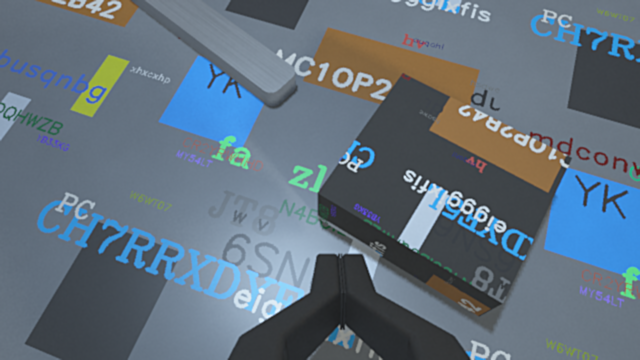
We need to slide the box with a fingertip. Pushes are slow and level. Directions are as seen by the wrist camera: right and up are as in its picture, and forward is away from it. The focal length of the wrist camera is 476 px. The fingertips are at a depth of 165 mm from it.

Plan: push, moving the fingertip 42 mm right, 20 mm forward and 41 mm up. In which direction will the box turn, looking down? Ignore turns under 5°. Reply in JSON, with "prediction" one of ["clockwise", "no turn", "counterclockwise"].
{"prediction": "clockwise"}

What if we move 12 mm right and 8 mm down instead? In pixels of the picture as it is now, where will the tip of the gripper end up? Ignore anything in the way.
(374, 293)

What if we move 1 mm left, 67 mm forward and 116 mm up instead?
(332, 7)
